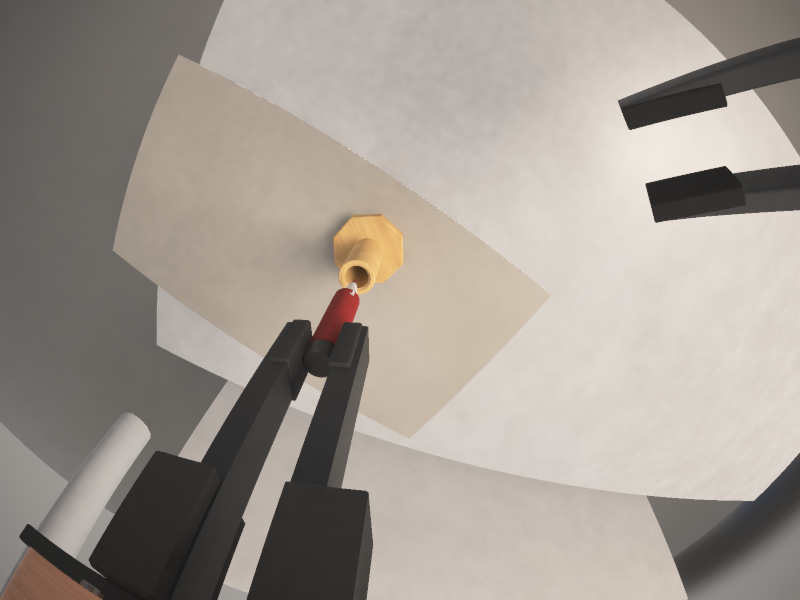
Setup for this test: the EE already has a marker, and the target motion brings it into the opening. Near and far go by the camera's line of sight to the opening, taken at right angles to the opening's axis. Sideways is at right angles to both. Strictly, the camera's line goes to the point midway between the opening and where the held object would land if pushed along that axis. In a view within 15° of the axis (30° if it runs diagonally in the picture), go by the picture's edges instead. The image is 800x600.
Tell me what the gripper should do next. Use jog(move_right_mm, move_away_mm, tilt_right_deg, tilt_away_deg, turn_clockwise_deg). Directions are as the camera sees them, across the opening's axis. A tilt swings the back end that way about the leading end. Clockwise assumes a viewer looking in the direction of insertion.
jog(0.0, -0.1, 0, 0, 0)
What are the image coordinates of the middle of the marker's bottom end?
(355, 281)
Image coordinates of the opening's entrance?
(356, 278)
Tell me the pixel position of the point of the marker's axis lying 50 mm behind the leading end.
(337, 320)
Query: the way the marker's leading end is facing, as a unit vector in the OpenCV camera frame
[0.06, -0.43, 0.90]
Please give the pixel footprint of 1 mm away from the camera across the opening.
1.5
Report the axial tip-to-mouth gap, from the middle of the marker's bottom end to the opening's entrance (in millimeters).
5 mm
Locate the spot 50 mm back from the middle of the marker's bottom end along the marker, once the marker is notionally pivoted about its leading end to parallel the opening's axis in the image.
(337, 320)
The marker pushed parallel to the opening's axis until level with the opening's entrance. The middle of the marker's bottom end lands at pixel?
(356, 278)
